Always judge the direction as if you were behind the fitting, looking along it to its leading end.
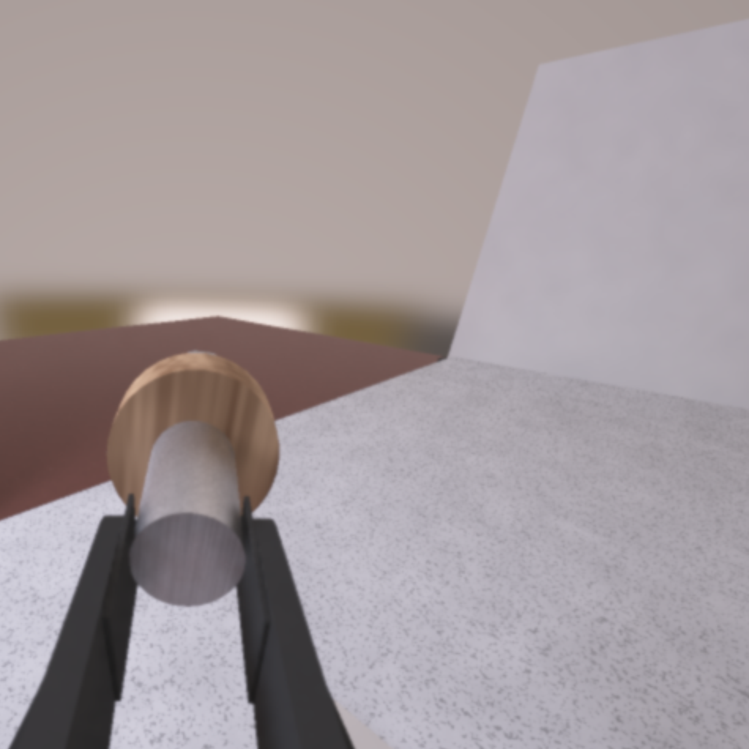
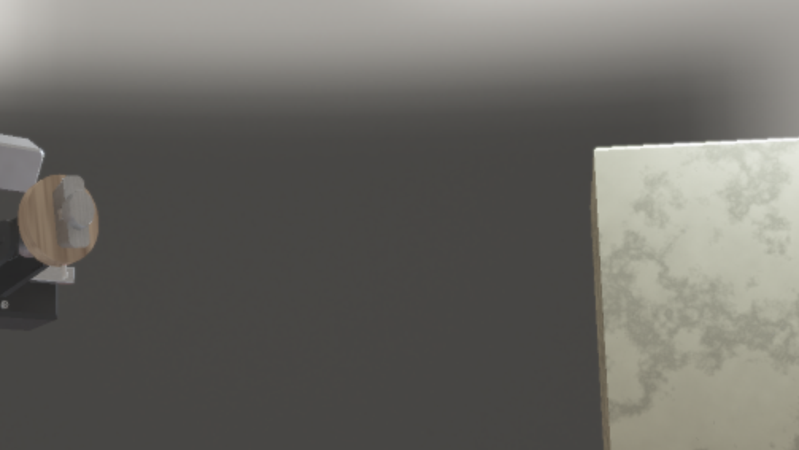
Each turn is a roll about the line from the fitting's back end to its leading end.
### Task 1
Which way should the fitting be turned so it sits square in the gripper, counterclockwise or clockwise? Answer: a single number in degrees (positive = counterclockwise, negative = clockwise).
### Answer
5.2
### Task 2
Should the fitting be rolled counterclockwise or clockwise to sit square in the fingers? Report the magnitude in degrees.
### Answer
5.2° counterclockwise
